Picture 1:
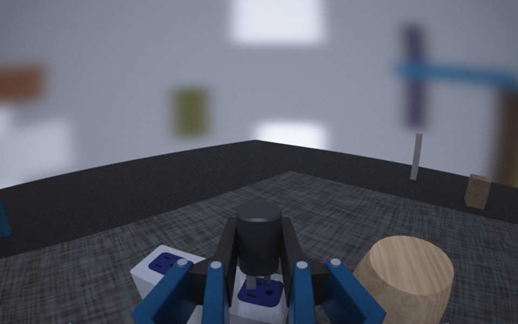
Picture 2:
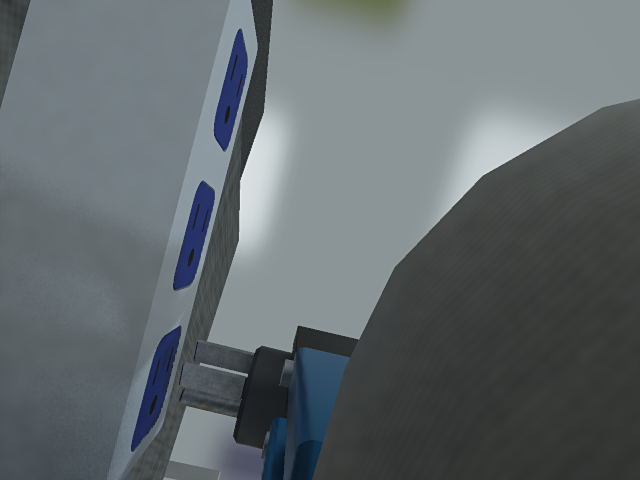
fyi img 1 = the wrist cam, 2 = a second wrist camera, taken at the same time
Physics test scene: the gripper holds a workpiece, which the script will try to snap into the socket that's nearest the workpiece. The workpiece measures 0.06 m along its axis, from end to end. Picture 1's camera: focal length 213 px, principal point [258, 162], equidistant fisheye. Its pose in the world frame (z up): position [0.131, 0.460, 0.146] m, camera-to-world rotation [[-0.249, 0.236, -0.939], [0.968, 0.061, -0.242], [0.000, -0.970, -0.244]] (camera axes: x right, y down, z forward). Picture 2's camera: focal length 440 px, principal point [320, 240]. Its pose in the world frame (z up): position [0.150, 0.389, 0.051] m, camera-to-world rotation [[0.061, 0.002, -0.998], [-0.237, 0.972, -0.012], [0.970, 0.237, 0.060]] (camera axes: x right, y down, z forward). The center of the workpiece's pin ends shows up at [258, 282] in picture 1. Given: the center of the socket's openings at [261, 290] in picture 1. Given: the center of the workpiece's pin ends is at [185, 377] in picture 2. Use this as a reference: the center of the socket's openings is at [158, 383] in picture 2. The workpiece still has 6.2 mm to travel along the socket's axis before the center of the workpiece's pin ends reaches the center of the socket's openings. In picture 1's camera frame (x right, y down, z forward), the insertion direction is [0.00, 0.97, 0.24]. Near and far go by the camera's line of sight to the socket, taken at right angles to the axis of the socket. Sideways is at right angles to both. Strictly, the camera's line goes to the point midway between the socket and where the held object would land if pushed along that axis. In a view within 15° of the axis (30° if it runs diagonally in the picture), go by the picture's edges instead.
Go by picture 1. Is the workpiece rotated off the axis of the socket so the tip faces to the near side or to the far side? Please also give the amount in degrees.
far side, 1°

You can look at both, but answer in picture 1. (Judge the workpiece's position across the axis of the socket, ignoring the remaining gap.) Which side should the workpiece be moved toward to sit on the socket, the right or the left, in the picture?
right

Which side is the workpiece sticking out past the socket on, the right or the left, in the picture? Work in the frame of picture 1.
left

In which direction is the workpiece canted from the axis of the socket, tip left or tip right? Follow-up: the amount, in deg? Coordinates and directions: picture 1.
0°

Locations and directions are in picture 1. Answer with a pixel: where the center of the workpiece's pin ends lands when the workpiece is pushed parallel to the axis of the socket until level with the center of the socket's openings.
[258, 288]

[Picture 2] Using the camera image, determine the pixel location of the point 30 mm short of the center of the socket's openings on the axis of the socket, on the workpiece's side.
[267, 407]

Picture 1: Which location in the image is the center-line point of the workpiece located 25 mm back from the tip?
[258, 256]

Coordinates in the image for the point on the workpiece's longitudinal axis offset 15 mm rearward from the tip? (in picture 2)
[238, 389]

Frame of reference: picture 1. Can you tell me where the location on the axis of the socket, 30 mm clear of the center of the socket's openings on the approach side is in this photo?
[261, 260]

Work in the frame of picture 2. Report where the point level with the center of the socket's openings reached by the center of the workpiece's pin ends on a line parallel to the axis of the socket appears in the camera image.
[163, 372]

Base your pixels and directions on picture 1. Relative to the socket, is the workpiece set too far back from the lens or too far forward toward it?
Too far back from the lens, 2.9 mm.

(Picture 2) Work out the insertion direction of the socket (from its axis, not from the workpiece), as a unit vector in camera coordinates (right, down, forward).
[-0.97, -0.24, -0.06]

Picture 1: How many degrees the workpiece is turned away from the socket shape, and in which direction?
16° counterclockwise

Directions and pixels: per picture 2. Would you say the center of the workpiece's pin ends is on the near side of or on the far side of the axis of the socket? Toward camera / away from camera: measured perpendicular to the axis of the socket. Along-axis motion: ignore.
far side

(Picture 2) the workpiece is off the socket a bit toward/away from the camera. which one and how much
away, 1.4 mm
